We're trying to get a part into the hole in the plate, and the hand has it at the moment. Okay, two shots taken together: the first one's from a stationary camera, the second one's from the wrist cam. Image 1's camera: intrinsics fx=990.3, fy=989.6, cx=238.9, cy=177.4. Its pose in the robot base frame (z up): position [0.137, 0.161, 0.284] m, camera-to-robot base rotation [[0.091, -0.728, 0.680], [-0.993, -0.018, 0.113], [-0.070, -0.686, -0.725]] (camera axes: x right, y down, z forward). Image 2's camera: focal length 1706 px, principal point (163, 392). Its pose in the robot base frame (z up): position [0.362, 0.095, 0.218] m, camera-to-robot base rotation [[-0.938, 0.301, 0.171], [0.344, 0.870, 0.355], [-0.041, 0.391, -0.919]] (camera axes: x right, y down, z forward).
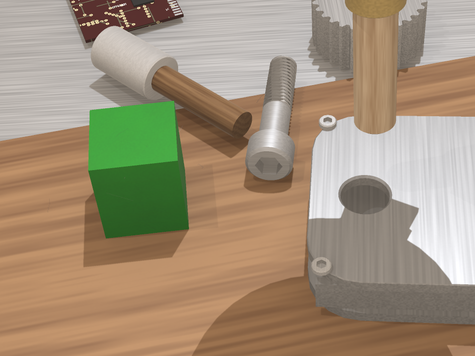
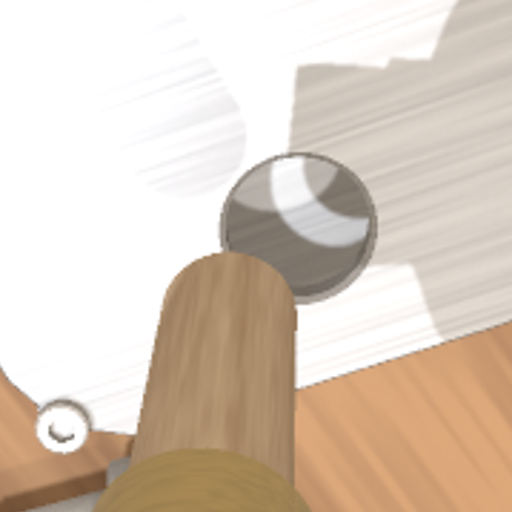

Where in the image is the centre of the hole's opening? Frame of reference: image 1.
(365, 194)

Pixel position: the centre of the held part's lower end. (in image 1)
(374, 122)

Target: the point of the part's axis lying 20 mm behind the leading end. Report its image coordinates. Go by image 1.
(375, 76)

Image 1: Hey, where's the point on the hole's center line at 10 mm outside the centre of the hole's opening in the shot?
(365, 175)

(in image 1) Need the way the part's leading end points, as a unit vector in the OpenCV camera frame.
[0.09, 0.72, 0.69]

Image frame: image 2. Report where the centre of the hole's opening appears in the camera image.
(298, 230)

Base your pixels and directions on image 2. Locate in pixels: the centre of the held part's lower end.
(229, 311)

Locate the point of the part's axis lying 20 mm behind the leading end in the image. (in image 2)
(220, 393)

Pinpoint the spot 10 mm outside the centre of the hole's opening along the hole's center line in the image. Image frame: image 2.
(300, 256)

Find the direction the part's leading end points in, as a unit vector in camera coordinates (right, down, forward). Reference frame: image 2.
[0.08, -0.43, 0.90]

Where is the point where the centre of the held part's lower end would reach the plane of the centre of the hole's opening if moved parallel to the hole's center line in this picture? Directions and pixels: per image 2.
(230, 230)

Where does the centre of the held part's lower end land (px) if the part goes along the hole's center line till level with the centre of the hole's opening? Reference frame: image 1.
(372, 178)

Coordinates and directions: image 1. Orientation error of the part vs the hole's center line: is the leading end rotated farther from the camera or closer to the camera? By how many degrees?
3 deg closer

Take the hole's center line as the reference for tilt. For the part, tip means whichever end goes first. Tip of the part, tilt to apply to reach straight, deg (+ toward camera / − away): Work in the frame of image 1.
-3°

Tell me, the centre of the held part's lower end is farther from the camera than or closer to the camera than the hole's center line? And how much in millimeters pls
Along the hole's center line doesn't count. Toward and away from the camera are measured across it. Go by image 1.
7.7 mm farther

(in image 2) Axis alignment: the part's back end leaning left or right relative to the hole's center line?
Left

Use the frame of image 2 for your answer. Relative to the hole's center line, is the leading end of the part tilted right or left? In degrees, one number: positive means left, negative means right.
-2
